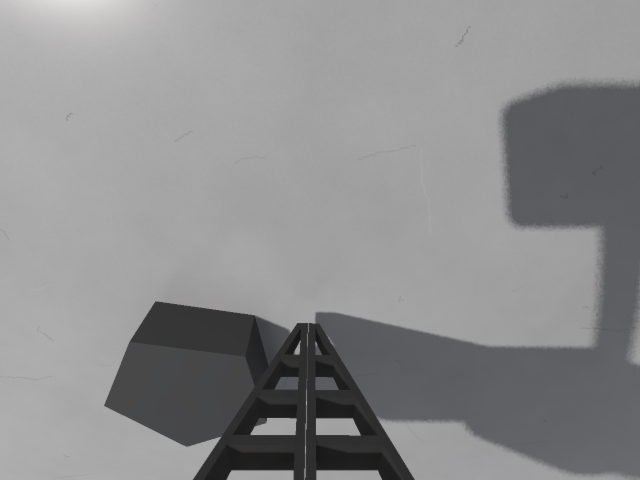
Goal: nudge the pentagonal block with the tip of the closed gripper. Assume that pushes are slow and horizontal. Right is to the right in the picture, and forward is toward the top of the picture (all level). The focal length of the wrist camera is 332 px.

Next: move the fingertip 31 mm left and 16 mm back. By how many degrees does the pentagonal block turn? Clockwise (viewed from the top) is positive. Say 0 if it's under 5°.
0
